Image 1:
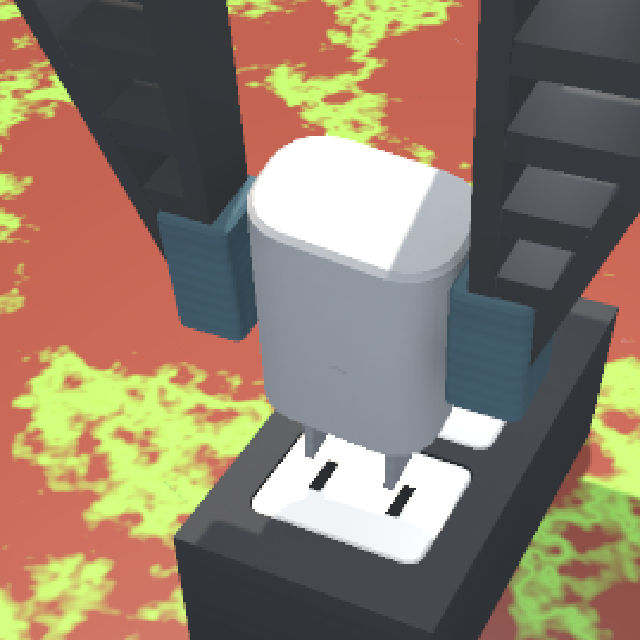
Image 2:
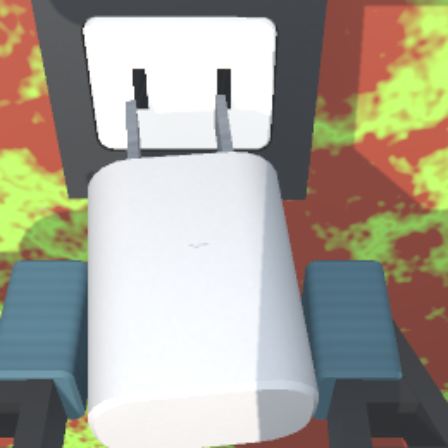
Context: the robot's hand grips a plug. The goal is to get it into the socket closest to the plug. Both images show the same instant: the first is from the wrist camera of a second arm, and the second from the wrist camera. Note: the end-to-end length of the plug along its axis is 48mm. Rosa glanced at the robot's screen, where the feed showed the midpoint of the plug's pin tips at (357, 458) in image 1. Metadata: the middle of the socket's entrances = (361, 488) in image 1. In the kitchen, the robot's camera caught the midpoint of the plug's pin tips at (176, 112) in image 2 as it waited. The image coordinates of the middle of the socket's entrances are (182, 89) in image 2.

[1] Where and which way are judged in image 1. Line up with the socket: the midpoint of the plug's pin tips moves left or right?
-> right
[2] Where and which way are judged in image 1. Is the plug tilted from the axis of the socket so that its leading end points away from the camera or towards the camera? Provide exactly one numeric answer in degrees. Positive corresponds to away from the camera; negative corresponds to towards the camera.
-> 14
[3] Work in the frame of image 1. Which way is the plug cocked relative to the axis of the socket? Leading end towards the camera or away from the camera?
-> away
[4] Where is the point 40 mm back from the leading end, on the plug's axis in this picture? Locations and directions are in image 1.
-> (362, 256)
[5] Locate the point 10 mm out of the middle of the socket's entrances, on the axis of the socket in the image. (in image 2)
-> (179, 125)
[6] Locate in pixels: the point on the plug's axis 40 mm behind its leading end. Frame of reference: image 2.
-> (199, 357)
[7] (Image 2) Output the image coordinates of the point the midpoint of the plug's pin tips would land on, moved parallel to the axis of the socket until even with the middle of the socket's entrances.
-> (178, 91)
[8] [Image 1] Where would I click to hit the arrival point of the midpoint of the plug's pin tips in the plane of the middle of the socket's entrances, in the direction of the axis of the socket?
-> (356, 488)
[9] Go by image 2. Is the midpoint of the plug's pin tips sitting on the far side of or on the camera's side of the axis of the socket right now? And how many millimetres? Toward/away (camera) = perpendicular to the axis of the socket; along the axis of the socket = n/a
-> far side, 0.4 mm
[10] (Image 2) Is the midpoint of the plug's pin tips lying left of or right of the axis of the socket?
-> left
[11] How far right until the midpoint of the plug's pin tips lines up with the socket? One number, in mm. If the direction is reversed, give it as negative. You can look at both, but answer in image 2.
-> 0.6
